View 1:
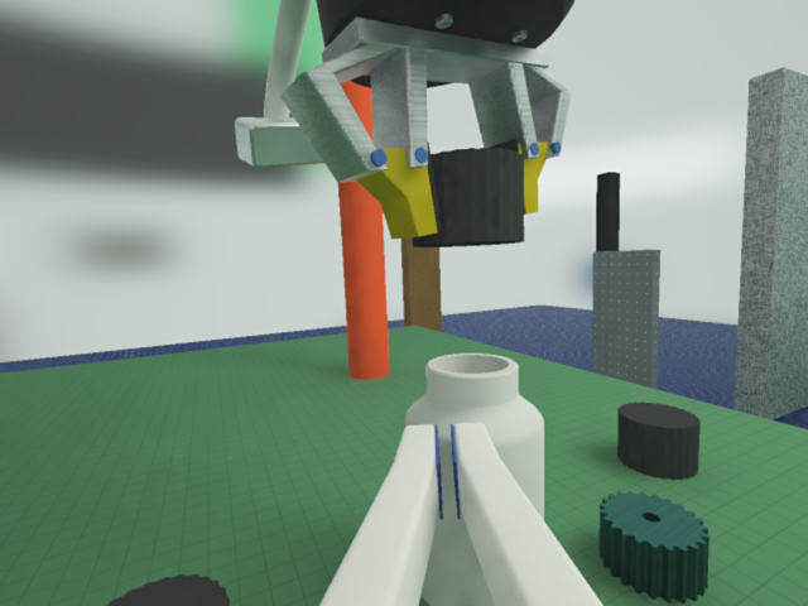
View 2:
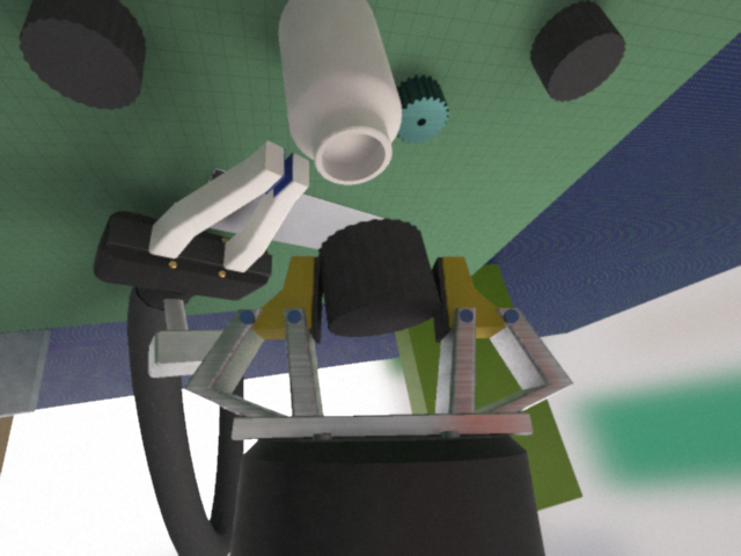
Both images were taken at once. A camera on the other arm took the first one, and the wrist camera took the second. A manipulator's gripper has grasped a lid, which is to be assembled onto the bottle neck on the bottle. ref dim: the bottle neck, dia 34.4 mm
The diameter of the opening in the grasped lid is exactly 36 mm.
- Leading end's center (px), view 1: (467, 244)
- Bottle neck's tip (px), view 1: (471, 363)
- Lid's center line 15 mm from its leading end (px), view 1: (466, 203)
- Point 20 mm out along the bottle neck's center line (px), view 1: (470, 311)
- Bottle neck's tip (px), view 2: (353, 159)
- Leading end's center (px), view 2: (370, 248)
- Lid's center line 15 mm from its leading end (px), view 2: (377, 284)
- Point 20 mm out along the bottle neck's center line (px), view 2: (361, 196)
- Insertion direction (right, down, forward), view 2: [-0.18, -0.90, 0.39]
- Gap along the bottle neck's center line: 44.7 mm
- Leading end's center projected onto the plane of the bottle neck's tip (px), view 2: (352, 159)
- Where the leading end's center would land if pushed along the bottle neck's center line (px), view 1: (469, 363)
